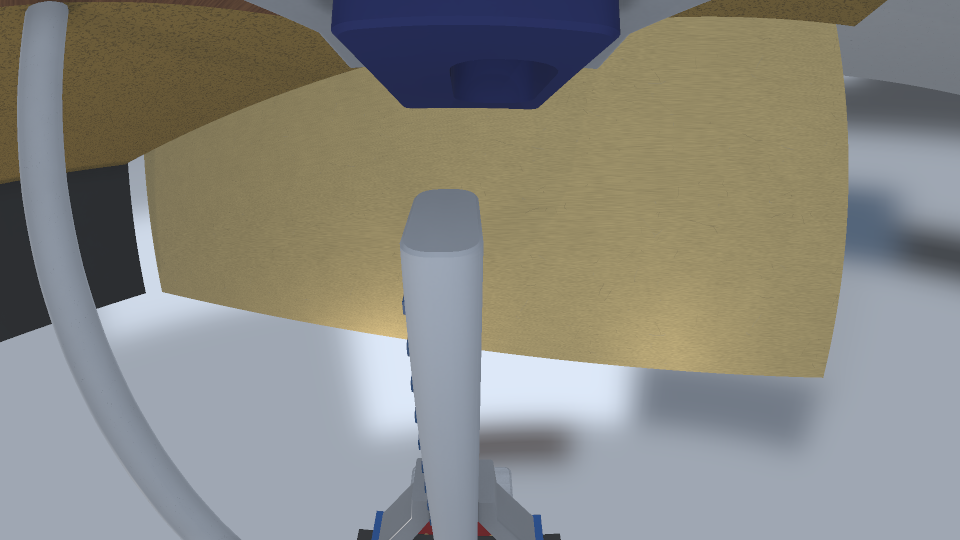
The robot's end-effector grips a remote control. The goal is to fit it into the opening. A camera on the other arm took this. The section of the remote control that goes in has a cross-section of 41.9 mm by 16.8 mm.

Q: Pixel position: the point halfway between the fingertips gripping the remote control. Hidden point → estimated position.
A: (453, 480)

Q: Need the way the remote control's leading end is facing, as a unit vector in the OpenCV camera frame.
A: [0.01, -0.89, -0.46]

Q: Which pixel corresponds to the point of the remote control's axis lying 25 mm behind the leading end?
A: (446, 306)

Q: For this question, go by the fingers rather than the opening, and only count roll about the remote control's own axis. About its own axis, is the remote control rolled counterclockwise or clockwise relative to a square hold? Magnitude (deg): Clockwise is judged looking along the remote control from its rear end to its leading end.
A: 2° clockwise

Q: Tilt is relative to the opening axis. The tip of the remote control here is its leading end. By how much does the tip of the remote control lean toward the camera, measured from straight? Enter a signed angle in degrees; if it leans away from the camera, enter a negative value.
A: 15°

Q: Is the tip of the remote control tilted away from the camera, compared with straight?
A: No

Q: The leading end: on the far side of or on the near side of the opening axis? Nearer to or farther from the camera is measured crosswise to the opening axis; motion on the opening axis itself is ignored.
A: Far side

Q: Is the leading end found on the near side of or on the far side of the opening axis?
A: Far side

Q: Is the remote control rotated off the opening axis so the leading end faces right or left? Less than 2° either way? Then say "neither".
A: neither

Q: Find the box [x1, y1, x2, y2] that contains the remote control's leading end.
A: [403, 189, 479, 252]

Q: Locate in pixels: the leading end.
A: (444, 214)

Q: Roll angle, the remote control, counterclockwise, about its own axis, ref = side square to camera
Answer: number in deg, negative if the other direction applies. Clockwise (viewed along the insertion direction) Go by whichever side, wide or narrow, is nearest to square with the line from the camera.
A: 3

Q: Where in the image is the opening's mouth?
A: (498, 86)

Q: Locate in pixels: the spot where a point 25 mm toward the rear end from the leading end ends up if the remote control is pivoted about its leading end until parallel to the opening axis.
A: (445, 318)

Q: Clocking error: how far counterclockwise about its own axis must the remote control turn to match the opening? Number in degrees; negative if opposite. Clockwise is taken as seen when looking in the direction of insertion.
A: 1

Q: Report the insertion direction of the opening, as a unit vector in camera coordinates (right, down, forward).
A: [0.01, -0.98, -0.22]

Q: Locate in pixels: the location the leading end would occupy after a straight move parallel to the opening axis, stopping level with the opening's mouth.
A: (444, 89)

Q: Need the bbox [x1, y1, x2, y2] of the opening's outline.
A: [449, 59, 557, 103]
